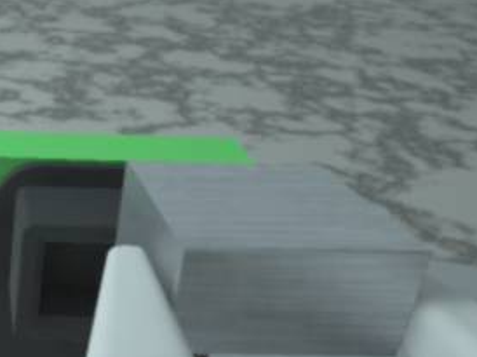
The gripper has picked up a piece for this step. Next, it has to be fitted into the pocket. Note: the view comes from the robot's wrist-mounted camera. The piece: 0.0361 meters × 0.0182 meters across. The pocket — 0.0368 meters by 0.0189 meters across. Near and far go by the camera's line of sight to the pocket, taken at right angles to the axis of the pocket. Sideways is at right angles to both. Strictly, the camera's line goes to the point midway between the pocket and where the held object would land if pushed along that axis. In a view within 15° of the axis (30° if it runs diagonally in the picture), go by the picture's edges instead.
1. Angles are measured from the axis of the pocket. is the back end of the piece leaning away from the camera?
no
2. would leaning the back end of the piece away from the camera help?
yes
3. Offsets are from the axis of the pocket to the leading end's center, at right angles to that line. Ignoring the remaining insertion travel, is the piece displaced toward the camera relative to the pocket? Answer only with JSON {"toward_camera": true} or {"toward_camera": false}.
{"toward_camera": true}
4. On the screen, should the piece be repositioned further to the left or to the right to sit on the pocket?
It should be repositioned further to the left.
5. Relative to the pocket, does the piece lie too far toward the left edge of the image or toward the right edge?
It lies too far toward the right edge.
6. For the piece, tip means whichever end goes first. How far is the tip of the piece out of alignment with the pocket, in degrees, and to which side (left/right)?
3 degrees, left
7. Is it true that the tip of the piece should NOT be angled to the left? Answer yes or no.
yes
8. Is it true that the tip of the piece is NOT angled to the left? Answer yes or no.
no
